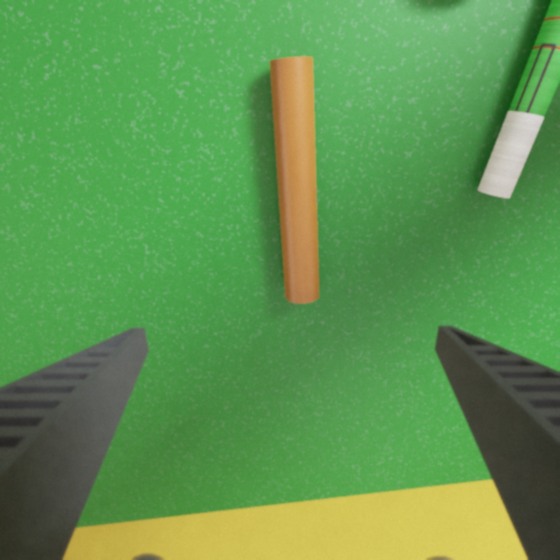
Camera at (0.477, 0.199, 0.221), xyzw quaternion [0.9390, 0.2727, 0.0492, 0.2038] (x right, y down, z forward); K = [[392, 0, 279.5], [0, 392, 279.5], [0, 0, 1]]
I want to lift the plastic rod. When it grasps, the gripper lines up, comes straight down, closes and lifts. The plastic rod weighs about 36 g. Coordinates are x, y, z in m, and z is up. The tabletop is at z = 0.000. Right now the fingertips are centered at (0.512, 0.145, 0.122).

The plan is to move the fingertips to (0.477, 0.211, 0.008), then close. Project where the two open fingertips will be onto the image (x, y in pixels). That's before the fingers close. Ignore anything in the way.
(213, 81) and (390, 77)

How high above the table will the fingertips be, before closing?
0.008 m

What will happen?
It's held firmly, and lifts cleanly.
